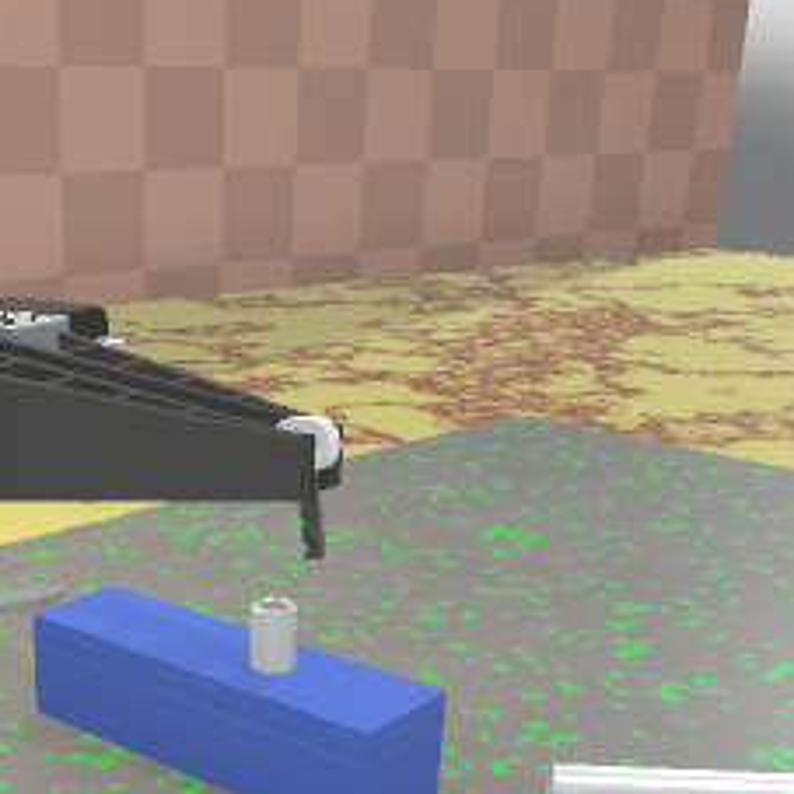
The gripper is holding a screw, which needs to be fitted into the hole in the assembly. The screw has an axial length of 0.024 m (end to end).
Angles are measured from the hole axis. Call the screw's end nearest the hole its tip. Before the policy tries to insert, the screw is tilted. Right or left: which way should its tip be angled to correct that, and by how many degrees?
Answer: Left, 7 degrees
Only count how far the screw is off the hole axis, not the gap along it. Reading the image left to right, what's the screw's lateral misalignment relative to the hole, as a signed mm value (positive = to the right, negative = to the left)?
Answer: +6.6 mm
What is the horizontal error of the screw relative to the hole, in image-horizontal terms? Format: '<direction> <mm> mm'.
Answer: right 6.6 mm
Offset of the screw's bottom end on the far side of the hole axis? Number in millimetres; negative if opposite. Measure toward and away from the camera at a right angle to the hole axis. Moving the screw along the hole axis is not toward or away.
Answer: -4.7
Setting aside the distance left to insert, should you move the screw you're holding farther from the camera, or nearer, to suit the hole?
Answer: Farther
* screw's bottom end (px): (314, 557)
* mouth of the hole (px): (274, 603)
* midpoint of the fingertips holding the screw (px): (321, 463)
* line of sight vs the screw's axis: 79 deg
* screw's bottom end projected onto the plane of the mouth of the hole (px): (312, 614)
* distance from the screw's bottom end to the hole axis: 8.1 mm
